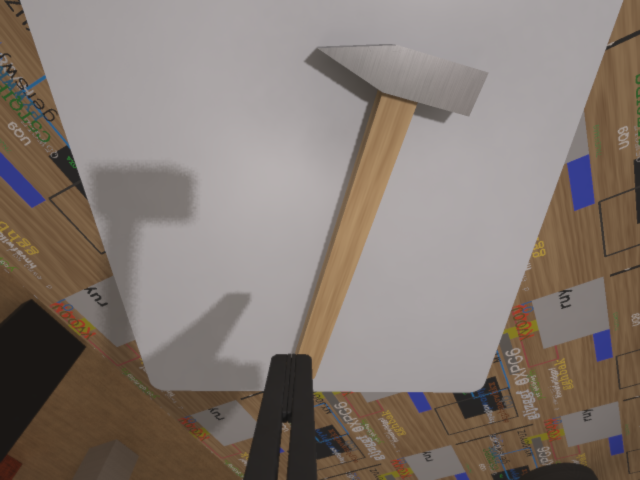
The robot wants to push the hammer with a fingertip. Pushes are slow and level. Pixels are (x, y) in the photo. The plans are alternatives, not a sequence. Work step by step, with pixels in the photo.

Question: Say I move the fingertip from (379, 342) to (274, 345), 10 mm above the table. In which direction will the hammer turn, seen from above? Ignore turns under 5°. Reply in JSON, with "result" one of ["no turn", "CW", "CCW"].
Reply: Center of mass: (397, 110)
Looking along the push, its line passes 174 mm left of the center of mass.
Pushing on the left turns it clockwise.
Answer: {"result": "CW"}

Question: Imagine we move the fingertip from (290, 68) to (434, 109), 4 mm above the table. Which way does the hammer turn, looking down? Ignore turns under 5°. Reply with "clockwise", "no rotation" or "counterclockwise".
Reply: Center of mass: (397, 110)
Looking along the push, its line passes 5 mm left of the center of mass.
Pushing on the left turns it clockwise.
Answer: clockwise

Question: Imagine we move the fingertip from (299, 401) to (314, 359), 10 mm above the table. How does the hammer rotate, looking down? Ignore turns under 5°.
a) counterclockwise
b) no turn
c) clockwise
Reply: Center of mass: (397, 110)
Looking along the push, its line passes 3 mm right of the center of mass.
That leaves almost no lever to turn it.
Answer: b
